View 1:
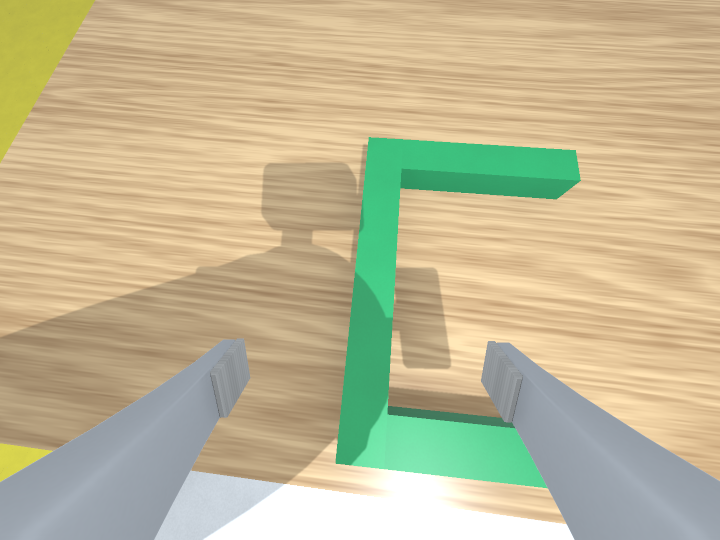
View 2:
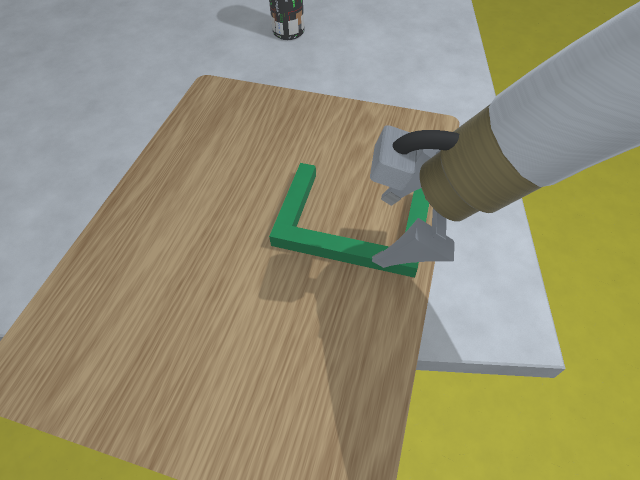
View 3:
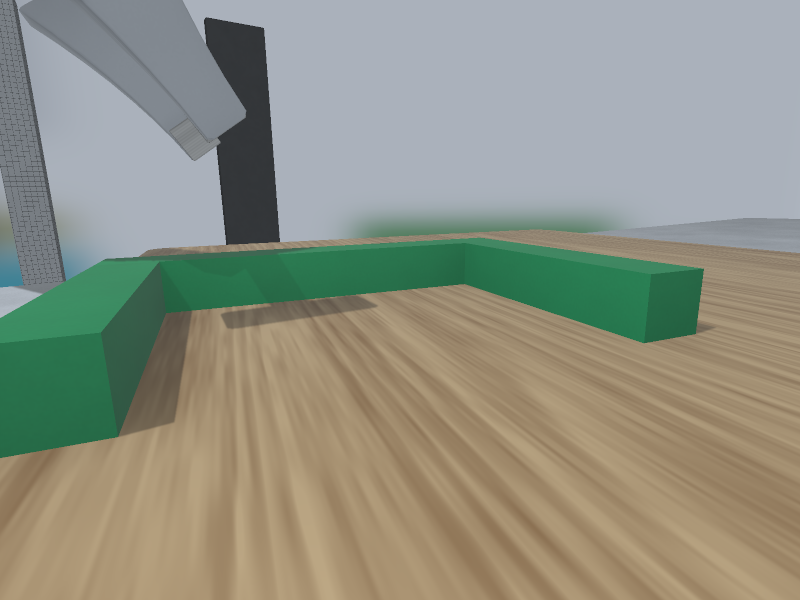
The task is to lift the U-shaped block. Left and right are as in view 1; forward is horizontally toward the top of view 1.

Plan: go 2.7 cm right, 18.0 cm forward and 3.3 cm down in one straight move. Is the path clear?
Yes
